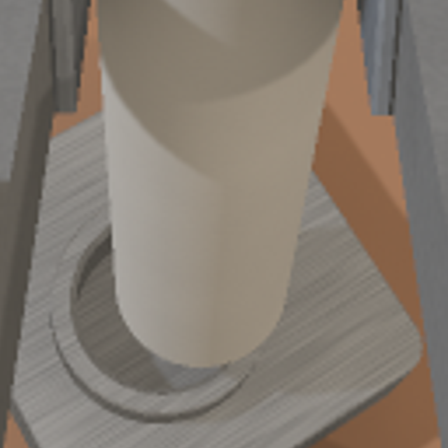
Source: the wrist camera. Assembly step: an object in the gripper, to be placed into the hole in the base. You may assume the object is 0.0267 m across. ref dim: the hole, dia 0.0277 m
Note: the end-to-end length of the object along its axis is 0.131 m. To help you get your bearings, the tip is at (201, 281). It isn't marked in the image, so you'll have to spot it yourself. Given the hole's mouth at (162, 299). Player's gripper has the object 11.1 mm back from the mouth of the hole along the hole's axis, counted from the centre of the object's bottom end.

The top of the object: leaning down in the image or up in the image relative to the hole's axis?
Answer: up
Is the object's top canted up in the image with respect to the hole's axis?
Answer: yes
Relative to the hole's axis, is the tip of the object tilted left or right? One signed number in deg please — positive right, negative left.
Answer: 4
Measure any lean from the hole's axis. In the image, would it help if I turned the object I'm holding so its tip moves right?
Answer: No
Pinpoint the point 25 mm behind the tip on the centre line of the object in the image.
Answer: (205, 218)
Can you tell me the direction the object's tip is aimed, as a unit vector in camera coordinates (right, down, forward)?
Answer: [-0.03, 0.57, 0.82]
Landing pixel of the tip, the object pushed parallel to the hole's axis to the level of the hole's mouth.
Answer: (195, 299)
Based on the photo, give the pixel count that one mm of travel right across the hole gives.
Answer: 6.2
